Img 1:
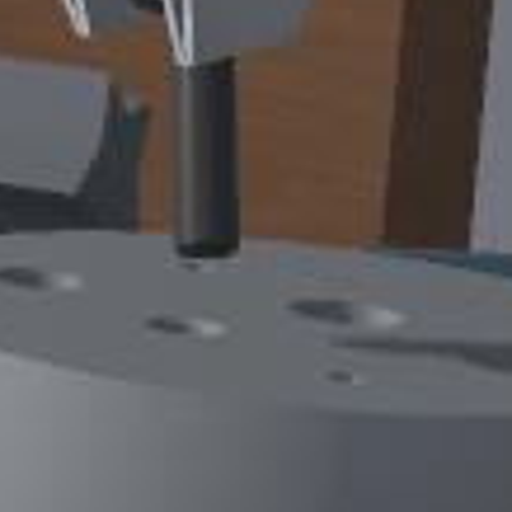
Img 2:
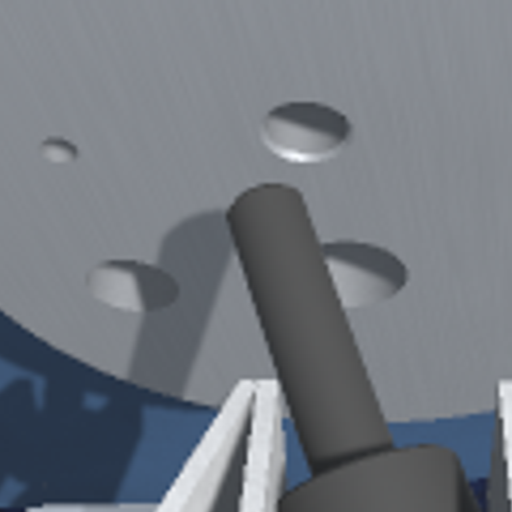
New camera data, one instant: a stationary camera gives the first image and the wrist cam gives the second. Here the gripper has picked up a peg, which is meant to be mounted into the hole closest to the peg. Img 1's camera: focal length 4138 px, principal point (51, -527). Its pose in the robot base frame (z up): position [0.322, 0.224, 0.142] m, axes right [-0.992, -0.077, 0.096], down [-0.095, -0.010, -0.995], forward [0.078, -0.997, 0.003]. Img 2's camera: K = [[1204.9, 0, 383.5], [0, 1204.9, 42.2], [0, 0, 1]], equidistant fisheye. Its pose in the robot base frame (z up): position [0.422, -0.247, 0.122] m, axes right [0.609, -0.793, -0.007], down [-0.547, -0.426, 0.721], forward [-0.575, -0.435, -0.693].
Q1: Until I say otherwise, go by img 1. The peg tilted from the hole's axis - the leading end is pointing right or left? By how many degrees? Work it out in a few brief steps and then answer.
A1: Leading end at (206, 255)
20 mm back along its center line: (203, 97)
If it were straight, that would be at (221, 96)
The difference has a component of 18.3 px left
At about 7.91 px/mm, that's 18.3 / 7.91 = 2.3 mm
Its rear end leans asin(2.3 / 20) = 7° that way, so its leading end points right
So: 7° right

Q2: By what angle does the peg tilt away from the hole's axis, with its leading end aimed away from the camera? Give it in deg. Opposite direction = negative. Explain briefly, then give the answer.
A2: If it were straight, the peg would be seen about 80° from end-on
It's seen about 99° from end-on
Its rear end leans 99 - 80 = 19° farther from the camera, so its leading end points closer to the camera
So: -19

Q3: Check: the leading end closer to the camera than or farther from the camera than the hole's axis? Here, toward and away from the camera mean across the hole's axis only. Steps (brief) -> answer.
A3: Img 1: leading end at (206, 255), hole at (185, 326)
Img 2: leading end at (262, 201), hole at (305, 132)
Let g be the gap along the axis, d the offset away from img 1's camera, and s the offset to the right in img 1
s ≈ 1.9 mm
In img 1 it looks 9.0 mm out along the axis: 0.98 g + 0.19 d = 9.0
In img 2 it looks -4.1 mm across the axis (right is positive): 0.86 d - 0.51 s = -4.1
Solving: g = 9.9 mm, d = -3.6 mm
So: Closer
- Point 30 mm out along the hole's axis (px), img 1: (207, 90)
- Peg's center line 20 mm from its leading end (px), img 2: (320, 370)
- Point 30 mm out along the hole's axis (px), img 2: (291, 375)
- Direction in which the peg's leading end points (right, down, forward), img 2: [-0.33, -0.75, 0.58]
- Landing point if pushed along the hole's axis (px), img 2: (268, 128)
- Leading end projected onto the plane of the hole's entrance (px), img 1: (199, 333)
